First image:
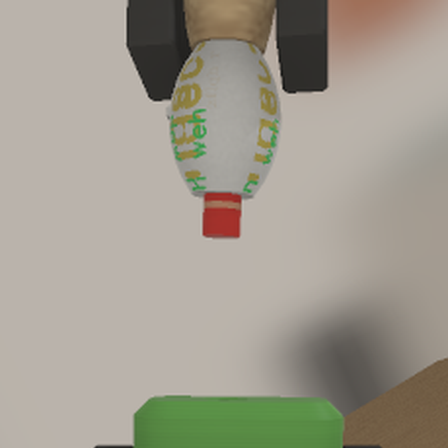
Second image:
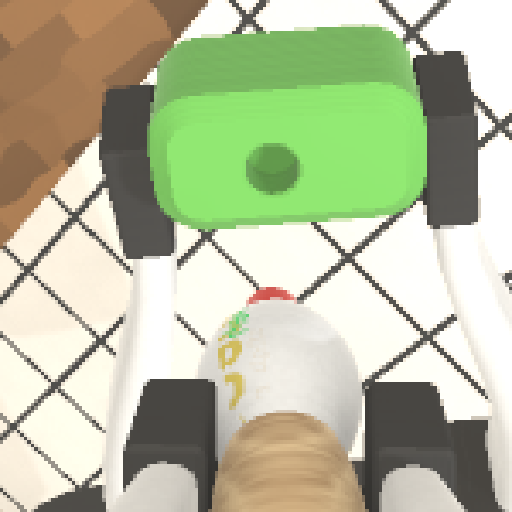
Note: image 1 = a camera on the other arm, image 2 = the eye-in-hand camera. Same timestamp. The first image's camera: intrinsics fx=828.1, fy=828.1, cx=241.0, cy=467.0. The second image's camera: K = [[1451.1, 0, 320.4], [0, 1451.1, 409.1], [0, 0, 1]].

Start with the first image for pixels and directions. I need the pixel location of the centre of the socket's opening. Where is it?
(226, 399)

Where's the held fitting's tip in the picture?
(221, 236)

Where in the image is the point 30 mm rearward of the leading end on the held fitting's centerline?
(228, 29)

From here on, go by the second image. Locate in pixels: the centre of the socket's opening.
(272, 170)

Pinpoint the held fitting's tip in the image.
(271, 308)

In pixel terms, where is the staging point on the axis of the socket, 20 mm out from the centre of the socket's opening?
(273, 248)

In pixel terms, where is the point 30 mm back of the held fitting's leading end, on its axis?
(284, 478)

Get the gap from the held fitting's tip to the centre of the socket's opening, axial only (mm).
25.4 mm

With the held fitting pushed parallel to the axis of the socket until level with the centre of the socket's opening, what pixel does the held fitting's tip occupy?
(270, 204)

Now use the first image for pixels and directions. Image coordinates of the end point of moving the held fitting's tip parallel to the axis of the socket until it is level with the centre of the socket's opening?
(220, 400)

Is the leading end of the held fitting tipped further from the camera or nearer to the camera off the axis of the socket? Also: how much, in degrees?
further, 1 degree

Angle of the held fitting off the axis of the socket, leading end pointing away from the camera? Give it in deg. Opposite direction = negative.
1

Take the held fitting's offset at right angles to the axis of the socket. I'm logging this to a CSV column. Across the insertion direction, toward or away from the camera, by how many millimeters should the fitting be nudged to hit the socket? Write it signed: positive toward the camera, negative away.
-4.5

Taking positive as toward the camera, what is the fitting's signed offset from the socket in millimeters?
+4.5 mm

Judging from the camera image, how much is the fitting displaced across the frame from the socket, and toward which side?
0.9 mm toward the left

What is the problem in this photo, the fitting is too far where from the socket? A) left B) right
A

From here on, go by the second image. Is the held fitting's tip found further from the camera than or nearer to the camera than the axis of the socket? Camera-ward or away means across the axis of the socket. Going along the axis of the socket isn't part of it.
further

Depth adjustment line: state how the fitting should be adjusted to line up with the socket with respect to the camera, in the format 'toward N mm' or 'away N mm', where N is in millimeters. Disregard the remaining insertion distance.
toward 4.6 mm

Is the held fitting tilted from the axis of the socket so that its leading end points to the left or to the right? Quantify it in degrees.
left, 2 degrees
